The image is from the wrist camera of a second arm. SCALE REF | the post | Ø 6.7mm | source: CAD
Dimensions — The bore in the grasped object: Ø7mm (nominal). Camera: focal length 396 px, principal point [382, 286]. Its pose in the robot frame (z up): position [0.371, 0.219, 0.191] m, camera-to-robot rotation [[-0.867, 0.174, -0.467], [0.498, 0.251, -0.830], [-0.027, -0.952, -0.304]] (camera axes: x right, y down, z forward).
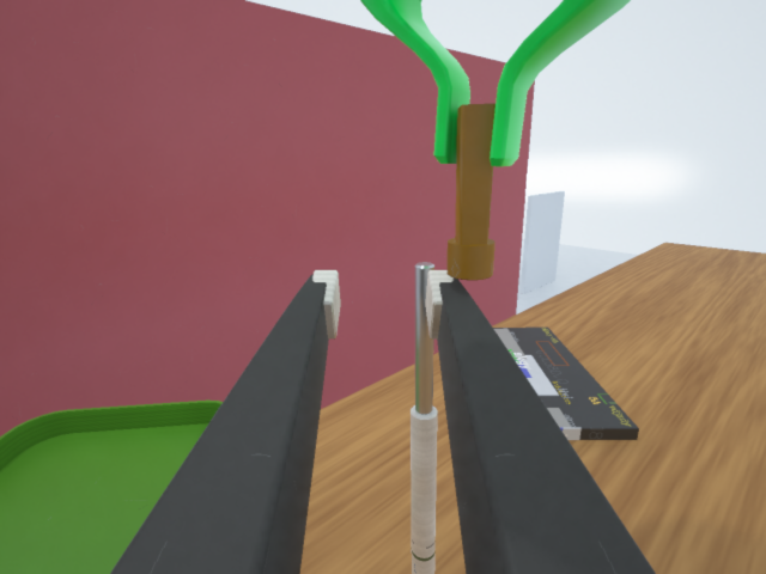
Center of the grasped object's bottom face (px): [469, 274]
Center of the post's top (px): [424, 264]
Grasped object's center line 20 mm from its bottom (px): [472, 202]
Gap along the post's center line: 0.2 cm
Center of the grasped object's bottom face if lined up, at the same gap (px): [424, 258]
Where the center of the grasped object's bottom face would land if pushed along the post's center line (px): [469, 280]
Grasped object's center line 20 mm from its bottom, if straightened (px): [472, 202]

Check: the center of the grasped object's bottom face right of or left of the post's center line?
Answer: Right

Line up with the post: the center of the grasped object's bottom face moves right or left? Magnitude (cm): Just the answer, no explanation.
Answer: 1.4 cm left

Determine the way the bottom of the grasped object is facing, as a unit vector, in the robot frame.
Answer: [0.00, 0.00, -1.00]

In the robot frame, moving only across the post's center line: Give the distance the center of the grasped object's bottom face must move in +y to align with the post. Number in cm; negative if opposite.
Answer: -2.3

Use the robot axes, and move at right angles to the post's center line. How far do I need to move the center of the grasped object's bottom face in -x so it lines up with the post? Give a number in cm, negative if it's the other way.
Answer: 0.1

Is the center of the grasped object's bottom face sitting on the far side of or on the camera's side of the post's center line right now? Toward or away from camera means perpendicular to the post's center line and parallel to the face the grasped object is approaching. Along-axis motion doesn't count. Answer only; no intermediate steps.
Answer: Camera's side

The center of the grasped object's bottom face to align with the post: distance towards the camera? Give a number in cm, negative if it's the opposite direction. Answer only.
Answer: -1.8

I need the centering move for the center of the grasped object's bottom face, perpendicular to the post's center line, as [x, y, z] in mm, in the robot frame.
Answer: [-0.6, -22.7, 0.0]

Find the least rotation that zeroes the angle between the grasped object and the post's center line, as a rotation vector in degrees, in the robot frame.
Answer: [0, 0, 0]
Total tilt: 0.1°
